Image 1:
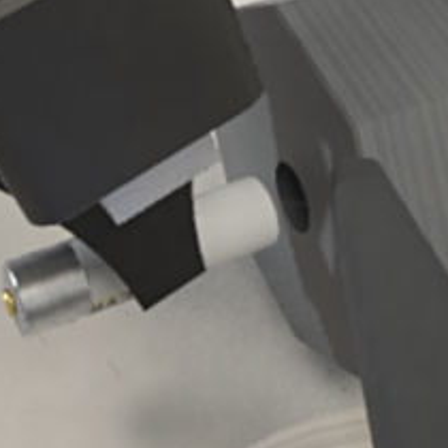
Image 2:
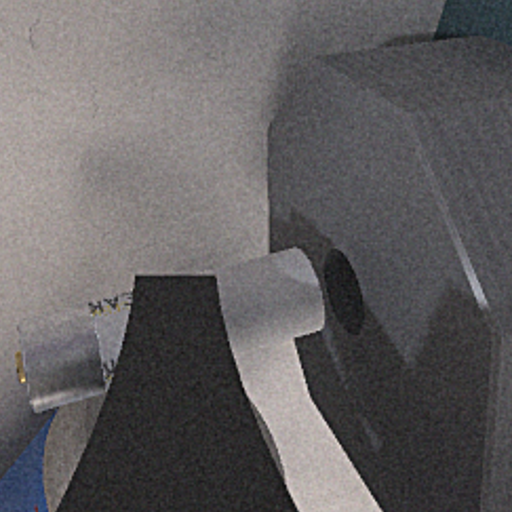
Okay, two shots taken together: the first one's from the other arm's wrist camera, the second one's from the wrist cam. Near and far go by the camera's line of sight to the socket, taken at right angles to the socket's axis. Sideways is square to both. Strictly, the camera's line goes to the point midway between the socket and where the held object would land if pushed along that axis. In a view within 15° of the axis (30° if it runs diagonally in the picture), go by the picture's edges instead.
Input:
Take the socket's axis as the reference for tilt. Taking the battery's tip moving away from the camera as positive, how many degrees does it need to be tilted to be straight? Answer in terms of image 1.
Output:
-3.8°
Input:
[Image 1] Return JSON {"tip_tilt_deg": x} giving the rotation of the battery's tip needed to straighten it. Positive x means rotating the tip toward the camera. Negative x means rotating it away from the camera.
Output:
{"tip_tilt_deg": 3.8}
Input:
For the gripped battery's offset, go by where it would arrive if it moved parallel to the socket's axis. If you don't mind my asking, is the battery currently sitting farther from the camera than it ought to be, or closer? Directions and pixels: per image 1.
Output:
farther
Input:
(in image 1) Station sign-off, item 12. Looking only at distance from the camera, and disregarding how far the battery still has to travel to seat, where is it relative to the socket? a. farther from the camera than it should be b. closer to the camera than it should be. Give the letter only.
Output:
a
